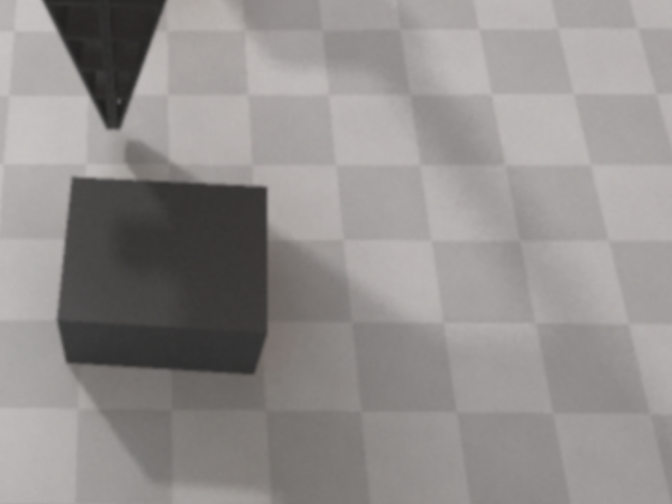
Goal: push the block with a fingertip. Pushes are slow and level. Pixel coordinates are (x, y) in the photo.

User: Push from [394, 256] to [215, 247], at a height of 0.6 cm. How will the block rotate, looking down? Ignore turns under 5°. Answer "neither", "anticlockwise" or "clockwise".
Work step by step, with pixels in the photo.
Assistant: In the photo, it goes mostly left.
The center of mass is at [164, 277]. Projected to the push's height, it's at [163, 293].
The push's line passes above the center of mass.
Pushing left, above the center of mass, turns it counterclockwise.
Answer: anticlockwise
